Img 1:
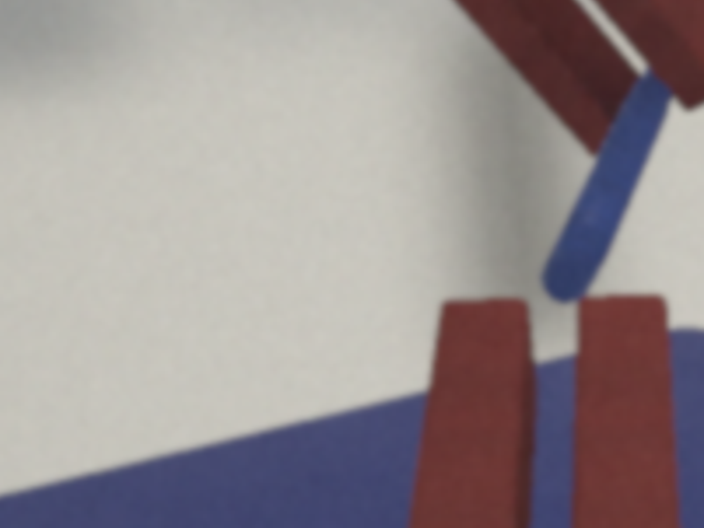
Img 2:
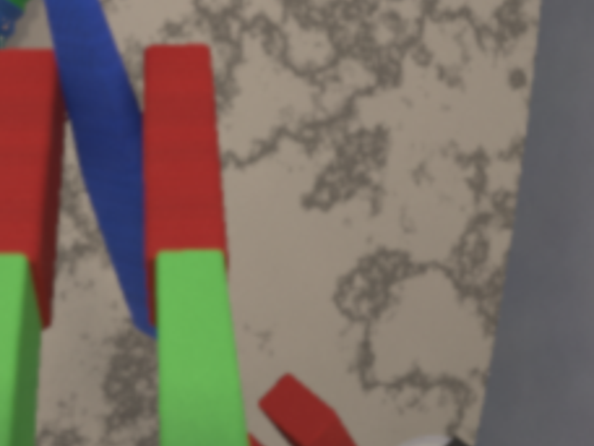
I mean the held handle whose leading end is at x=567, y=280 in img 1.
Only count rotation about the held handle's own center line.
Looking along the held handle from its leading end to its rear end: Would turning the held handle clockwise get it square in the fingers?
yes
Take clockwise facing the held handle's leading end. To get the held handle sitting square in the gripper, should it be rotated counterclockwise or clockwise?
clockwise
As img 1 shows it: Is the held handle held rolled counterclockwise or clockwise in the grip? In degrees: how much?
counterclockwise, 29°
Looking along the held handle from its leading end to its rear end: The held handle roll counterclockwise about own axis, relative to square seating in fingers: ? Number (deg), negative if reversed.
29
